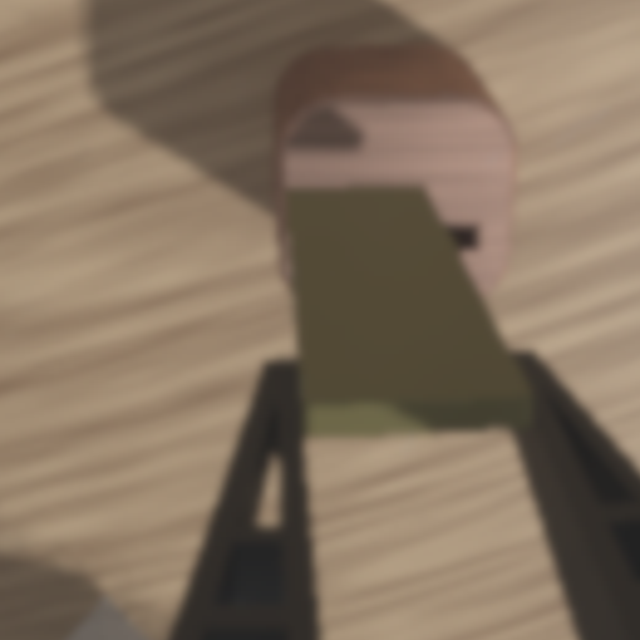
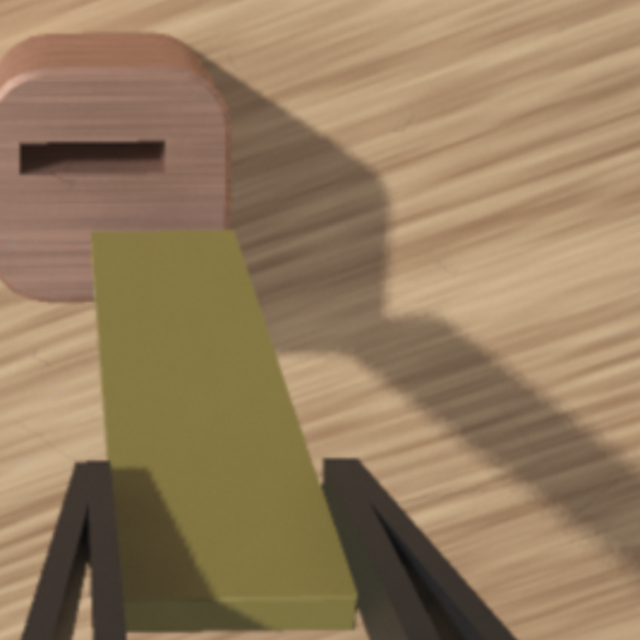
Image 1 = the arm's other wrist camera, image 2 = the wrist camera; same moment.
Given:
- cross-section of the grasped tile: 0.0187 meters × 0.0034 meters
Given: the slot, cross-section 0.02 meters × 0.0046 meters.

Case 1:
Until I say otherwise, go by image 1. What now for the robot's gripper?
Tilt the grasped tile's tail end 6 degrees away from the camera, pivoting on its tip. Shift the grasped tile 6.0 mm right and 11.6 mm away from the camera. Then push it straight in.
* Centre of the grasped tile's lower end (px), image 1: (354, 197)
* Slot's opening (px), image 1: (411, 239)
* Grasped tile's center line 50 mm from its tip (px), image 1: (396, 340)
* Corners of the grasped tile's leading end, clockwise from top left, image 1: (284, 186), (423, 183), (423, 207), (284, 210)
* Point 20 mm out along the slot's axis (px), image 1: (431, 302)
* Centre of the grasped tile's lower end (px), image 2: (161, 241)
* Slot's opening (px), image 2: (92, 157)
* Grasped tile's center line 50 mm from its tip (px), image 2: (210, 480)
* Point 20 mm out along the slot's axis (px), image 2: (97, 203)
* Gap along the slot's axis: 7.0 mm
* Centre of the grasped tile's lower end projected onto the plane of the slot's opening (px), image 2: (157, 224)
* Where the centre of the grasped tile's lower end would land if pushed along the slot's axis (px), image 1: (350, 178)
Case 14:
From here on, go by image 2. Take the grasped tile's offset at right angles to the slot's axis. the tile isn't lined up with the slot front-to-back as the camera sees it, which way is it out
back, away from the camera
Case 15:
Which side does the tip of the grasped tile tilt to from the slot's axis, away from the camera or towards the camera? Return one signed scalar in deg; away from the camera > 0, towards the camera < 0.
-6
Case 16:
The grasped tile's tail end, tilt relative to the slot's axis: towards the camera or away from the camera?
Away
